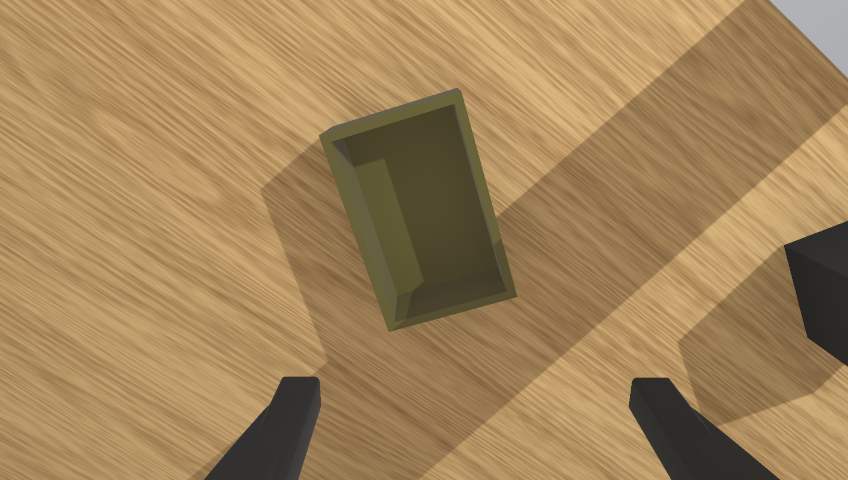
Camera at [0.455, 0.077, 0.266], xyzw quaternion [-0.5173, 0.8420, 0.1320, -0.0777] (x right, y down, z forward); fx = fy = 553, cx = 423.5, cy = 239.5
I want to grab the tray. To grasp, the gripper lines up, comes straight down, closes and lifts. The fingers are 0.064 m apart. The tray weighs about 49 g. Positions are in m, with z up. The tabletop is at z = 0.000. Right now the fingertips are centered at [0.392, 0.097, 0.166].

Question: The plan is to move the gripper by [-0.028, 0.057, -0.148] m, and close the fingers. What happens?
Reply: A finger catches its edge, and pushes it aside.

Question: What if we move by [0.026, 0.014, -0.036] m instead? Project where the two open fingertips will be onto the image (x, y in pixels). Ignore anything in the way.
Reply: [250, 258] and [495, 259]
